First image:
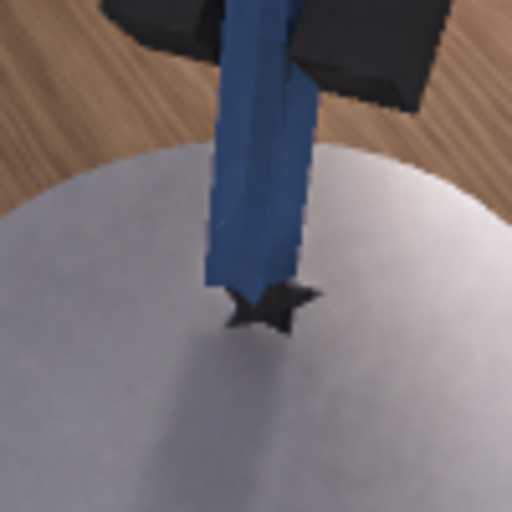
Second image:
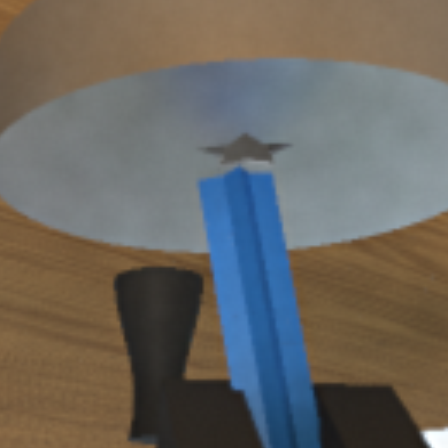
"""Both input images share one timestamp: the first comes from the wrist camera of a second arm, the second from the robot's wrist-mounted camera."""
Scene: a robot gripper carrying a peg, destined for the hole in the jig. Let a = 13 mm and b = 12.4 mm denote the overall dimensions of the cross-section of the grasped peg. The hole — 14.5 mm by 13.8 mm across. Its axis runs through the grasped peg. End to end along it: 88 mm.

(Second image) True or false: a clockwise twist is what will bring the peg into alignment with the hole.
False
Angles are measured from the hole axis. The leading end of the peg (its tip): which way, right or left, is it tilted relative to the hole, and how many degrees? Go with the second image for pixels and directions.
Left, 8°
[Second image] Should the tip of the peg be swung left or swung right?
It should be swung right.
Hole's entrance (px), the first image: (266, 298)
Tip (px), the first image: (247, 271)
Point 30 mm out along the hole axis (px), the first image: (251, 136)
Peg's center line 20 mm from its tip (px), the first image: (258, 166)
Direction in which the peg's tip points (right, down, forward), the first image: [-0.15, 0.71, 0.68]
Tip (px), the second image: (232, 181)
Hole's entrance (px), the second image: (245, 152)
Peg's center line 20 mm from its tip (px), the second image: (251, 289)
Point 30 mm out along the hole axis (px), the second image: (248, 317)
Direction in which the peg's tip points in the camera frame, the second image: [-0.11, -0.96, 0.25]
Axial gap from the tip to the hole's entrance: 5.2 mm
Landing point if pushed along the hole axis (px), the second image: (232, 153)
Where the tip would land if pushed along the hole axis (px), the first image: (250, 297)
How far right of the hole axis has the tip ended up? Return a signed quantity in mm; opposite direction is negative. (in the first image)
-2.2
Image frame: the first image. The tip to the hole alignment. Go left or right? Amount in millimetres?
2.2 mm right
